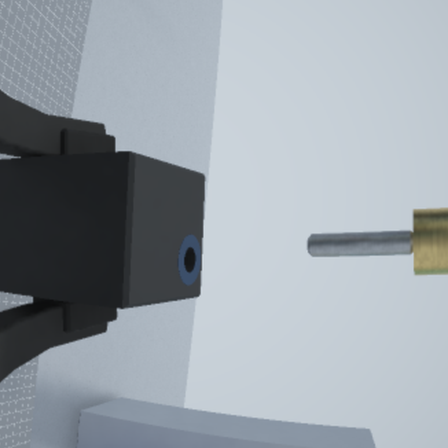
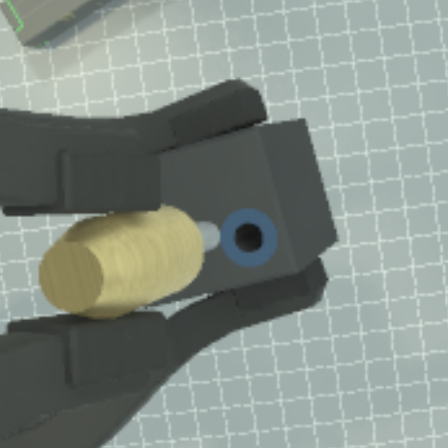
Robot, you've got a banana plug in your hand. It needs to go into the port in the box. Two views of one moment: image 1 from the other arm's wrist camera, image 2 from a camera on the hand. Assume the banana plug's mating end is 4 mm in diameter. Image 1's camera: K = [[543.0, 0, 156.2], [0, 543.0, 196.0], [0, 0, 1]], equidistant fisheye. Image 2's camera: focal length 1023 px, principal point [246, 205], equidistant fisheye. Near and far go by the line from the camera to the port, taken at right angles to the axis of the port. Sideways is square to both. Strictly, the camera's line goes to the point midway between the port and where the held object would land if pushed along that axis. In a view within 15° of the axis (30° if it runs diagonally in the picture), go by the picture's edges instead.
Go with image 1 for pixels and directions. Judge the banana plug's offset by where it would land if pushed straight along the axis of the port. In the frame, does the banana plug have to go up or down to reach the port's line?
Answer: It has to go down in the frame.
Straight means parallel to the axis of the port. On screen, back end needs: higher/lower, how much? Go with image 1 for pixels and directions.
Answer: Lower, 3°
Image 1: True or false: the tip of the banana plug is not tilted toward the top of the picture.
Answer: True
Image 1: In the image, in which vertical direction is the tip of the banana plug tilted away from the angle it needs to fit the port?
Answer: Down
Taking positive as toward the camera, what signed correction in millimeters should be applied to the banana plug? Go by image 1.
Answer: +1.1 mm
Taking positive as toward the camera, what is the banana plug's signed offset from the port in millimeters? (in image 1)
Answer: -1.1 mm
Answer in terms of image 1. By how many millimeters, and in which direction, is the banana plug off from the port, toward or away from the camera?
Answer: 1.1 mm away from the camera
